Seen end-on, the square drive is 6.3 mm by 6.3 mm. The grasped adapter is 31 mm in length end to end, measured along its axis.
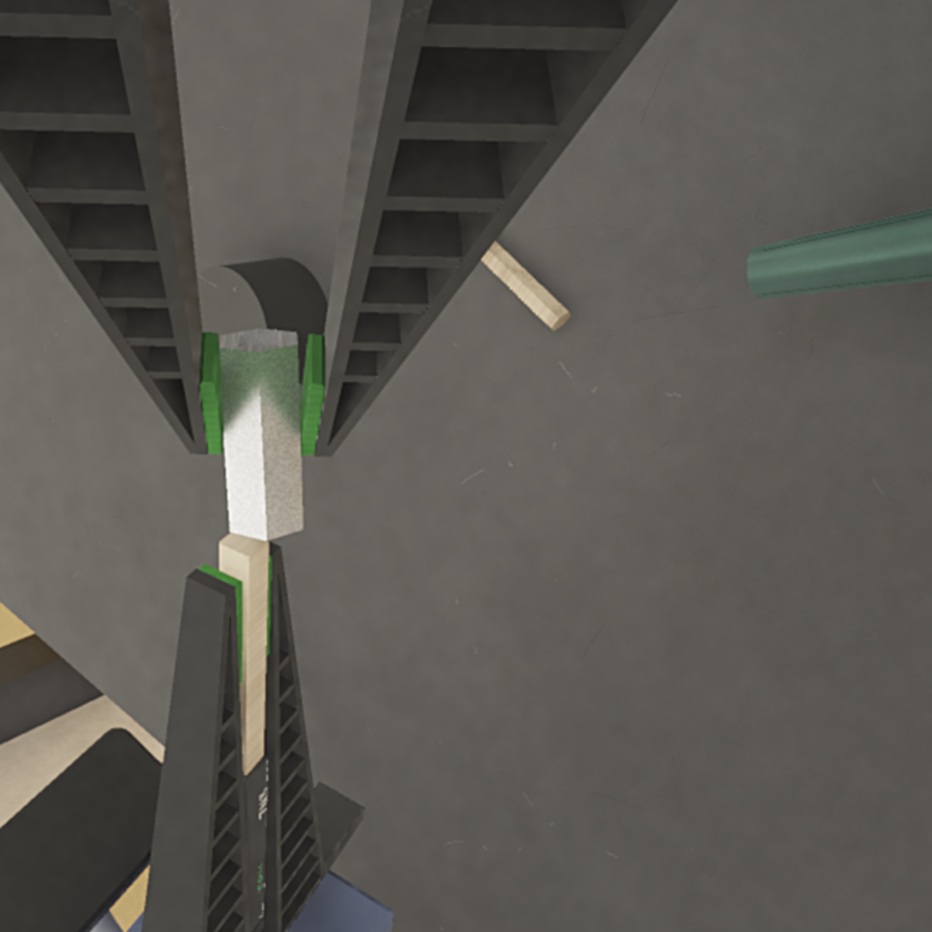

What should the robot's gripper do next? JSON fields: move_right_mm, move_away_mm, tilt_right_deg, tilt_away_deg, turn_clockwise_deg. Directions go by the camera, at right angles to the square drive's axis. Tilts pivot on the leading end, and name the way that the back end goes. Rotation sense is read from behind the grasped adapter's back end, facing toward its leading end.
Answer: {"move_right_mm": -3.8, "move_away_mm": 2.3, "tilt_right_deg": 4, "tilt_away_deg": -8, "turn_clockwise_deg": 34}
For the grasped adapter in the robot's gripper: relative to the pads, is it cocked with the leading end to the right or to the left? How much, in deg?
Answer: 4° right
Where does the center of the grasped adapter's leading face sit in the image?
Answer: [266, 522]
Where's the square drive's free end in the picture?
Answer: [244, 540]
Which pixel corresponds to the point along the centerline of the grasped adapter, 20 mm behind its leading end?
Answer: [261, 408]
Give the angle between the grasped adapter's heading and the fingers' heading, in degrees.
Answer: 45
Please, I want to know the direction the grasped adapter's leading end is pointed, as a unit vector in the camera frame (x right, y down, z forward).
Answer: [0.04, 0.92, 0.38]
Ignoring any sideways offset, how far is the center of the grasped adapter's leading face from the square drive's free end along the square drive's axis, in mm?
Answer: 5.5 mm
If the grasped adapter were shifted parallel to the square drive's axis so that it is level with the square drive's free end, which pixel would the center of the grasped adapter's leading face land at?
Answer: [266, 549]
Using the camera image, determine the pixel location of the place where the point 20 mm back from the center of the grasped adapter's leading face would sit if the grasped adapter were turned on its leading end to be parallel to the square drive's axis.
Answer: [269, 415]
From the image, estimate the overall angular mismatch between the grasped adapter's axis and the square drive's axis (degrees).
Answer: 9
